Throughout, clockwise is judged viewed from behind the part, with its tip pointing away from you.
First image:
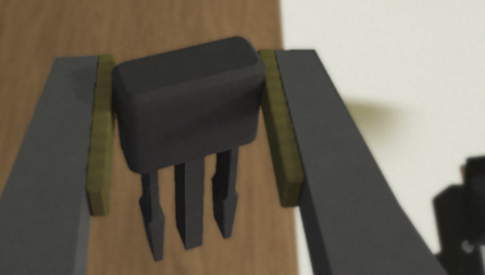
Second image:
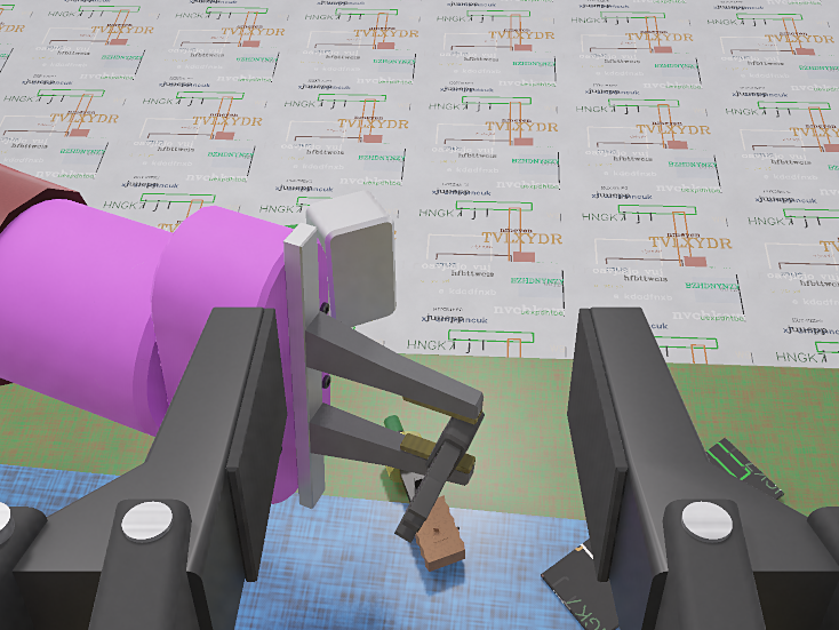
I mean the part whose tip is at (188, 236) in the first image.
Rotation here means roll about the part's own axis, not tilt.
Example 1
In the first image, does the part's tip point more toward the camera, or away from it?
Away
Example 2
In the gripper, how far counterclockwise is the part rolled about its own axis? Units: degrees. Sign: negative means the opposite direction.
17
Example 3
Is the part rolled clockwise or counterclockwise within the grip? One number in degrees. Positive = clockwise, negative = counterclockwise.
-17
